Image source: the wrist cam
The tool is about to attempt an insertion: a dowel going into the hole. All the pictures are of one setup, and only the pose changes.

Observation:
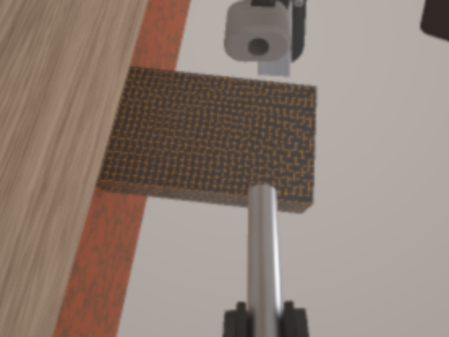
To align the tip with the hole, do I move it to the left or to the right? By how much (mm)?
0.0 mm

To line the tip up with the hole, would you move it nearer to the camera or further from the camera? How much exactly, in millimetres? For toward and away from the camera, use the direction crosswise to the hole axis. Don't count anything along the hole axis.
0.0 mm

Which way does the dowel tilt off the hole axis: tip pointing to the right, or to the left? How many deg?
0°

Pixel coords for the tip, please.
(262, 193)

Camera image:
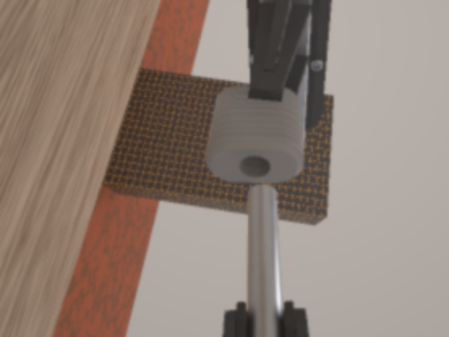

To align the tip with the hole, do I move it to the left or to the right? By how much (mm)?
1.9 mm left

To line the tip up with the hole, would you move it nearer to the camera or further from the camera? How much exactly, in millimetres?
0.5 mm nearer

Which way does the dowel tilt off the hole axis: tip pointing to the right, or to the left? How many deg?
3° left

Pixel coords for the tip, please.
(262, 193)

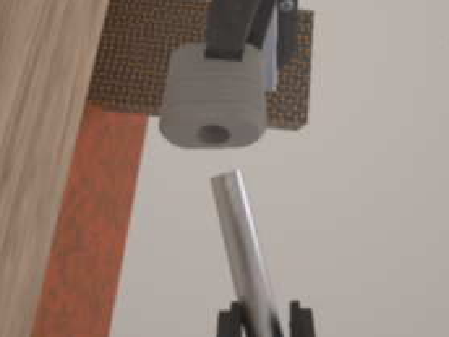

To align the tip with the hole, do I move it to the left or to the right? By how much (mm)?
3.1 mm left

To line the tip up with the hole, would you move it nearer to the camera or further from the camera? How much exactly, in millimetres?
2.0 mm further

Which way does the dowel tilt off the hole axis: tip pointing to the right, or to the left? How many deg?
17° left

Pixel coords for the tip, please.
(225, 174)

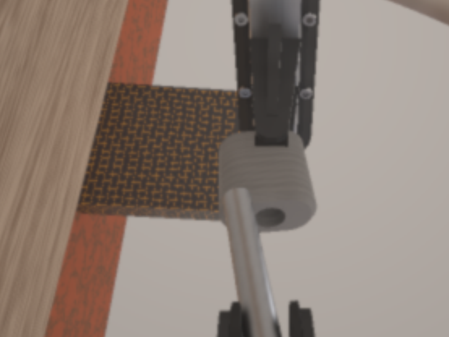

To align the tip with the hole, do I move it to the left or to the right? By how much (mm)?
7.4 mm right

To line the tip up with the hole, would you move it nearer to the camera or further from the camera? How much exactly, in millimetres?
9.6 mm further

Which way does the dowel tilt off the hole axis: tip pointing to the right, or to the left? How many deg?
7° left

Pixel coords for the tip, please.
(236, 197)

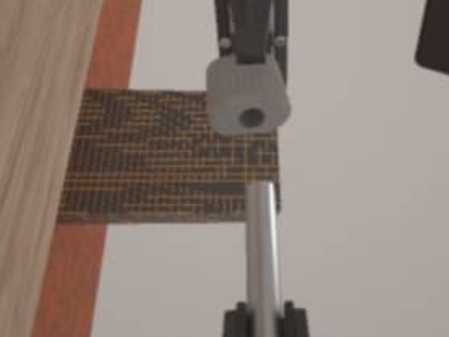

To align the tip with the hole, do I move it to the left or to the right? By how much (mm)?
1.4 mm right

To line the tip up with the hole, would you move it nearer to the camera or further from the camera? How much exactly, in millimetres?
3.5 mm further

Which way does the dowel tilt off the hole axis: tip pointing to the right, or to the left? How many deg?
7° right

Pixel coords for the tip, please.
(259, 189)

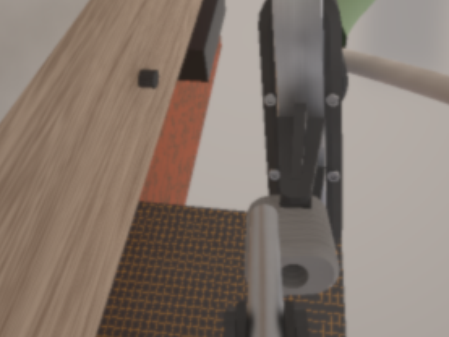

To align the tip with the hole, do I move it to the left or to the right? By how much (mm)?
6.2 mm right

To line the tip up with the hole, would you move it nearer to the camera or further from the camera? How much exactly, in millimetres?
19.0 mm further

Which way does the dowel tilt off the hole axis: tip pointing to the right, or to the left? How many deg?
0°

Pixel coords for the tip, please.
(264, 216)

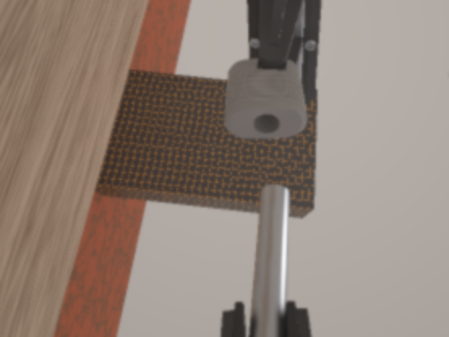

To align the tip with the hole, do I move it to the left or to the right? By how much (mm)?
1.2 mm left

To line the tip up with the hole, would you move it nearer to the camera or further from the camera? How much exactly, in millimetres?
3.7 mm further

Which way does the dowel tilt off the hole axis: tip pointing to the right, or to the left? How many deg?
5° right

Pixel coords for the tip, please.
(275, 193)

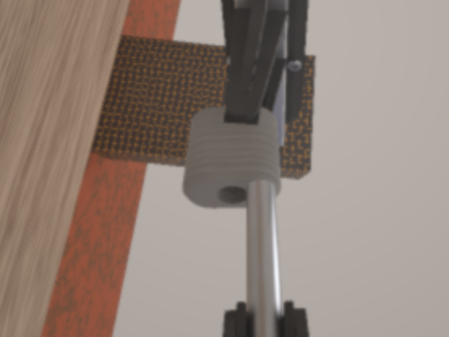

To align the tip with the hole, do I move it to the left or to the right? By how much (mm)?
6.5 mm left

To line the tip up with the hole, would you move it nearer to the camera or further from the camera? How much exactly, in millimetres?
7.3 mm further

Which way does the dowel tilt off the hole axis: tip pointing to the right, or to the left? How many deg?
1° left

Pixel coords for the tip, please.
(260, 188)
